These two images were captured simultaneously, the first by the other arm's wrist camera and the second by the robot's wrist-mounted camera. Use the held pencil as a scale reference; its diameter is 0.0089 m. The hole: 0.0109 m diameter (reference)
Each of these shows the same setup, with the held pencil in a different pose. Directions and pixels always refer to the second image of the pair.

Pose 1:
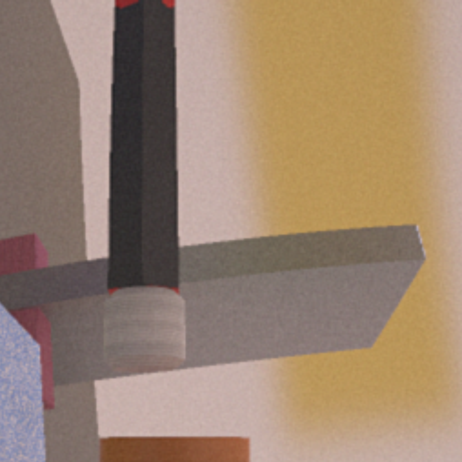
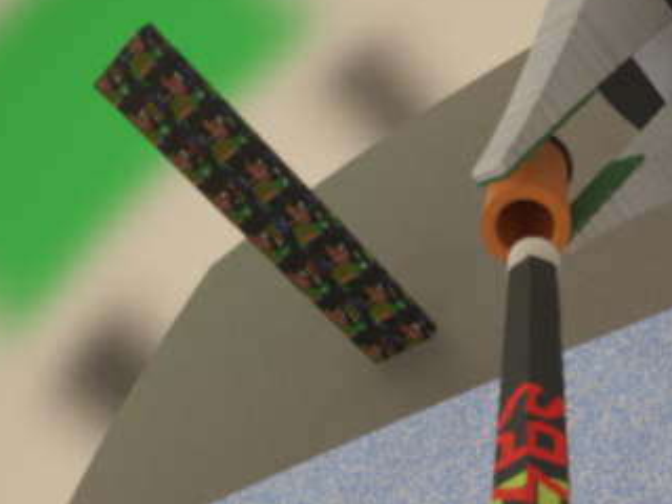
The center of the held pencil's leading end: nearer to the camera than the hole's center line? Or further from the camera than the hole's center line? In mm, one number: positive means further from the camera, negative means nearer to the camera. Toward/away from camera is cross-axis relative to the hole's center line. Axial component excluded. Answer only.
+2.6
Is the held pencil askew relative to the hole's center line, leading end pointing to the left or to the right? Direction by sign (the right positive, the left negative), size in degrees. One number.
-1
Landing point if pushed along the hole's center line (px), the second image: (535, 241)

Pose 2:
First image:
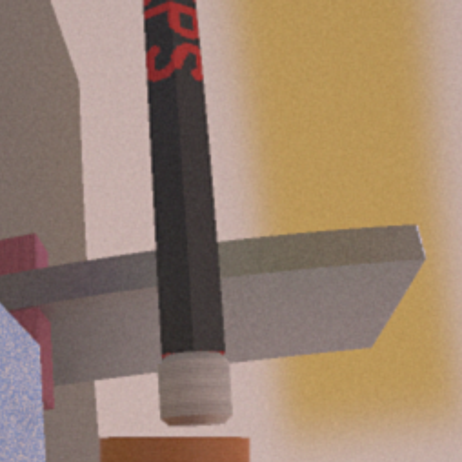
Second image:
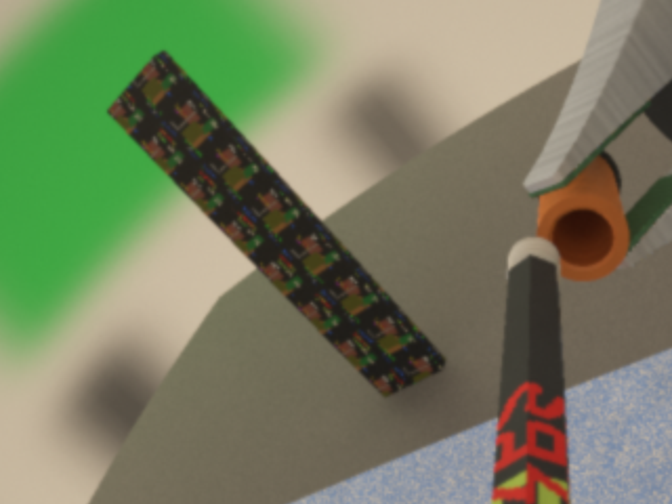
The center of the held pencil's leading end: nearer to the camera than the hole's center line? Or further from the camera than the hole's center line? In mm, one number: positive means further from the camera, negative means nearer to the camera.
+3.1
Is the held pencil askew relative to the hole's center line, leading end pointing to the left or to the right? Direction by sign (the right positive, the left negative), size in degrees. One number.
-2
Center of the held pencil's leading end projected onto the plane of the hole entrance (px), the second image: (534, 254)

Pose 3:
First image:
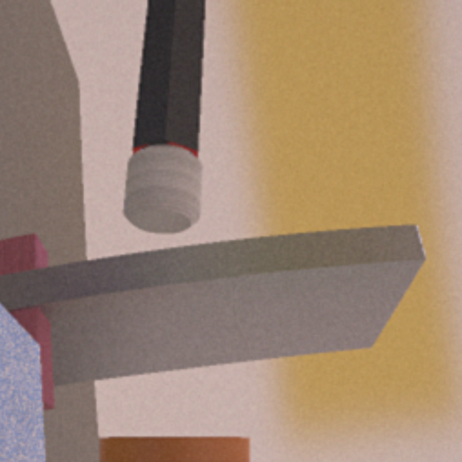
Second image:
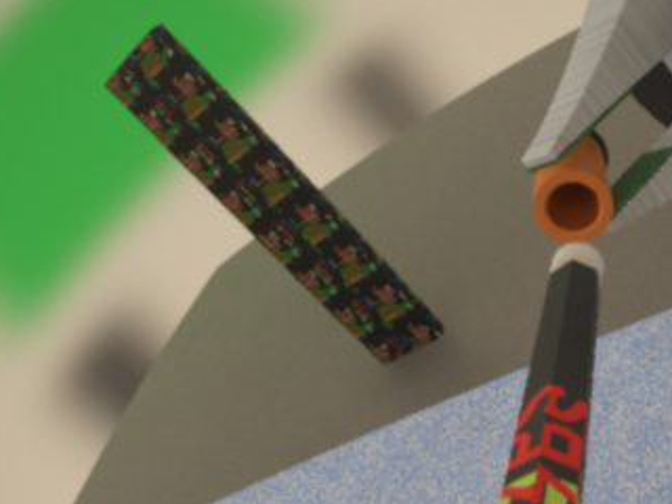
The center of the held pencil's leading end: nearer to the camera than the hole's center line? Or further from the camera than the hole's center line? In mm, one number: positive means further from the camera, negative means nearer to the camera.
+1.6
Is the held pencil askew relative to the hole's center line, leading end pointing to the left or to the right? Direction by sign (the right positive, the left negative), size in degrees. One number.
+5
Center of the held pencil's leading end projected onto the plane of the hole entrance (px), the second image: (575, 215)

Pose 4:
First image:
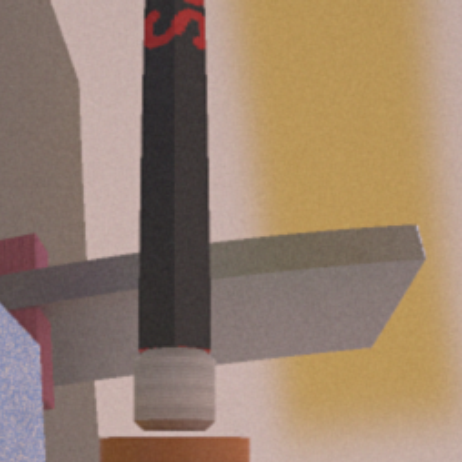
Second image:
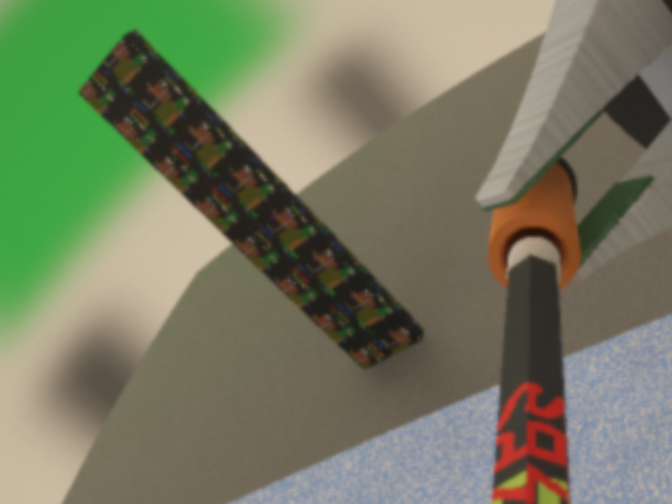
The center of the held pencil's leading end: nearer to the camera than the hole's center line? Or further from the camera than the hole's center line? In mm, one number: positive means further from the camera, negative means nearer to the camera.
0.0
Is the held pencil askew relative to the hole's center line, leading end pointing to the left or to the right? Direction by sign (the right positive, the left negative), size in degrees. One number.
0
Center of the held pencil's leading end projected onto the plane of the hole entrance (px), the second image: (534, 256)
